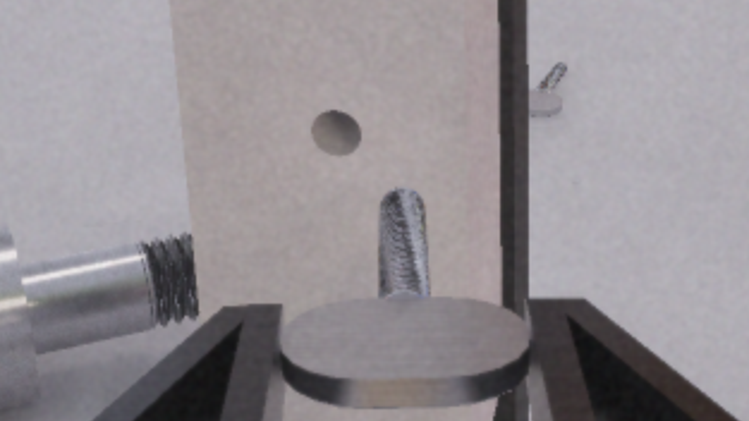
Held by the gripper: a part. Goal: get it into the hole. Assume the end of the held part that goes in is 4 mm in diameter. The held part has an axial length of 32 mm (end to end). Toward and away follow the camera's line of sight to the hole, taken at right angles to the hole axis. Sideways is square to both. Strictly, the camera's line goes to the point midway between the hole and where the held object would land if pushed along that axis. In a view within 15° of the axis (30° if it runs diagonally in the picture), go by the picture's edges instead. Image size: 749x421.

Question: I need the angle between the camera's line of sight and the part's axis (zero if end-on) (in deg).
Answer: 23°
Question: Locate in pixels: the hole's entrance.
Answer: (336, 133)
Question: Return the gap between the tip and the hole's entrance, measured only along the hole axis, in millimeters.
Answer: 11.9 mm
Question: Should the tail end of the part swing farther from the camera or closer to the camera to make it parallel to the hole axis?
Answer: farther
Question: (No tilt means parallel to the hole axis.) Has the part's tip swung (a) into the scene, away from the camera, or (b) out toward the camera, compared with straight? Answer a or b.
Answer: a
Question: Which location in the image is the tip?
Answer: (402, 207)
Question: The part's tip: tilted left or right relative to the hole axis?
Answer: left
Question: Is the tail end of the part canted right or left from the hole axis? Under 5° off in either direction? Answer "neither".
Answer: right
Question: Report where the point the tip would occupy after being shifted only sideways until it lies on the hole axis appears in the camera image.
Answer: (305, 195)
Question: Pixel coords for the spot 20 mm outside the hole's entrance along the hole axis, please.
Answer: (281, 243)
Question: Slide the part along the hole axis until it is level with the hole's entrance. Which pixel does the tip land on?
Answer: (426, 144)
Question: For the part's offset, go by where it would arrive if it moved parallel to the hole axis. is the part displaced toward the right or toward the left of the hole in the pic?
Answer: toward the right
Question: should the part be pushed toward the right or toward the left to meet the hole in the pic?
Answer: toward the left
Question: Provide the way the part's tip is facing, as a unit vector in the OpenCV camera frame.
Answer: [-0.01, -0.30, 0.95]
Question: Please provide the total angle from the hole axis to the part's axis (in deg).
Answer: 13°
